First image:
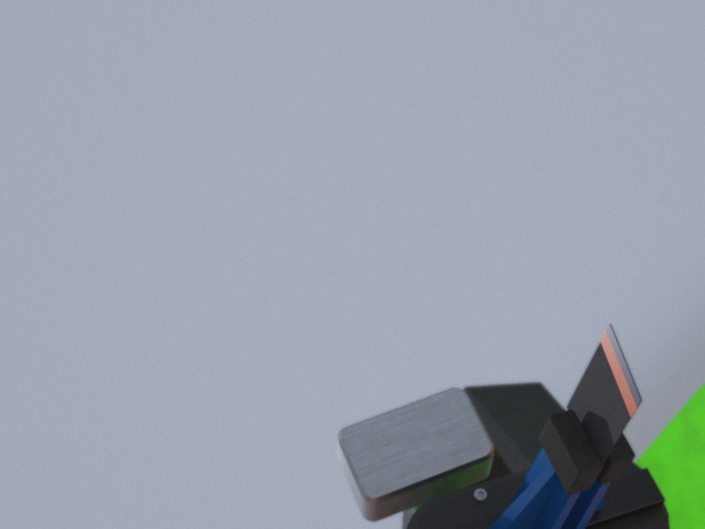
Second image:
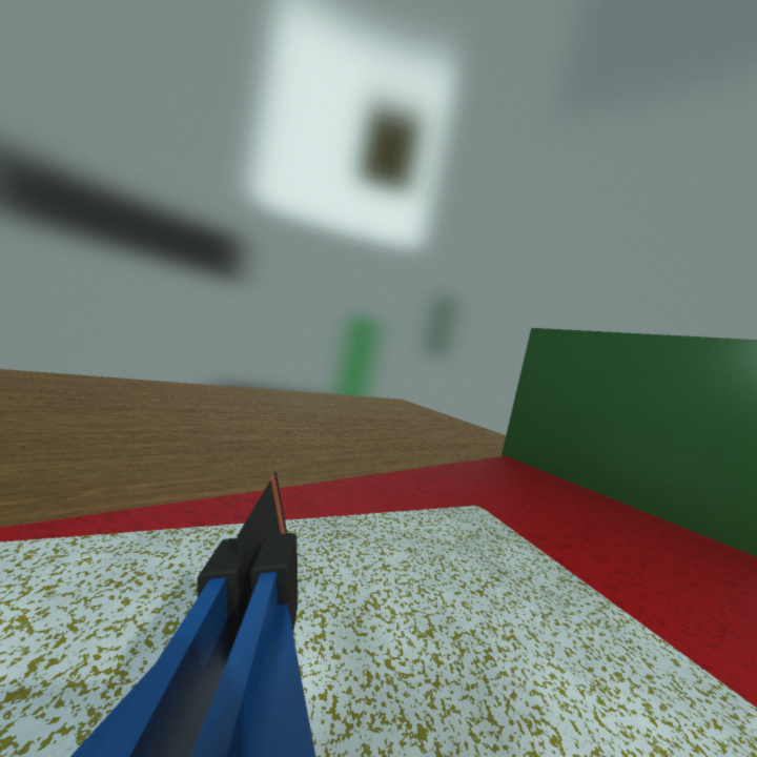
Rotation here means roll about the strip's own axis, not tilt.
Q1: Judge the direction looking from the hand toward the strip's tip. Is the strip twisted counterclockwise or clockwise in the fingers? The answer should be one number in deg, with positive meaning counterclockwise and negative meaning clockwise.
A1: 9

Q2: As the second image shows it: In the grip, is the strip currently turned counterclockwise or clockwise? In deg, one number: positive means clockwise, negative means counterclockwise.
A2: -9
